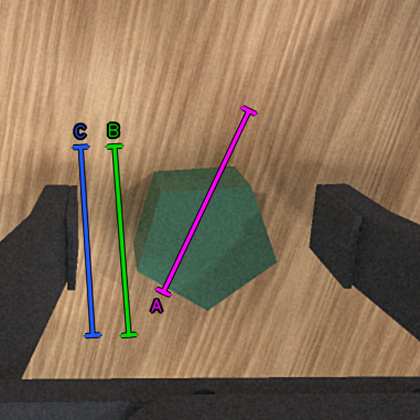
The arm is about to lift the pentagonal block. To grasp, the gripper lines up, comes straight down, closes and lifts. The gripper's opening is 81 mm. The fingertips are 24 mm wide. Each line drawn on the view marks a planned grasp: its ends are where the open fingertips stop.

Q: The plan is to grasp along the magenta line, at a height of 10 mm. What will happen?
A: It's held firmly, and lifts cleanly.
